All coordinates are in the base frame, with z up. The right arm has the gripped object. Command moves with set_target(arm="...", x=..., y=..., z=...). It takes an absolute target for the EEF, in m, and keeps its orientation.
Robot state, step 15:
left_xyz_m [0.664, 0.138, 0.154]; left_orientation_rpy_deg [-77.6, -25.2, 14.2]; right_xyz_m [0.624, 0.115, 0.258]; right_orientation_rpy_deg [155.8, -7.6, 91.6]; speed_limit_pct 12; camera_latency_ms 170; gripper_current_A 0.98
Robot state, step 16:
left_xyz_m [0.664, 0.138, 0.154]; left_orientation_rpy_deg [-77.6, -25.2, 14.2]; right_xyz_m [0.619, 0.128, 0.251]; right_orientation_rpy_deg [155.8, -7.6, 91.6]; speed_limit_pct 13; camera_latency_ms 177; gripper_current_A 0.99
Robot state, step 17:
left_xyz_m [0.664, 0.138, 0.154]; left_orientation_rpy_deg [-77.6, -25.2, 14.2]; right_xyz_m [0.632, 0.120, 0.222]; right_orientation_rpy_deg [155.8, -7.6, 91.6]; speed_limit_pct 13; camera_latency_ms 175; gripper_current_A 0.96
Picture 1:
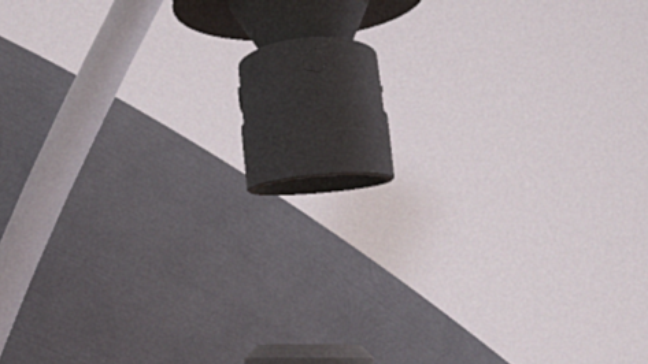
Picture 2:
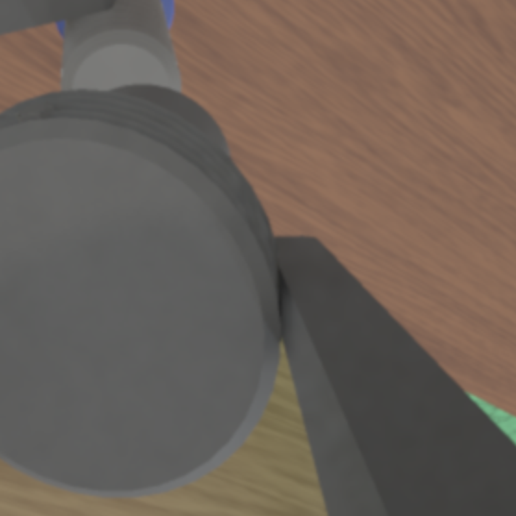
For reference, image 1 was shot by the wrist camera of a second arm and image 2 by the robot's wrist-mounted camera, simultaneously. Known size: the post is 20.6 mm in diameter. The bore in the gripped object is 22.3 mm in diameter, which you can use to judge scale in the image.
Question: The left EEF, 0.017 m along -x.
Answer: set_target(arm="left", x=0.647, y=0.138, z=0.154)
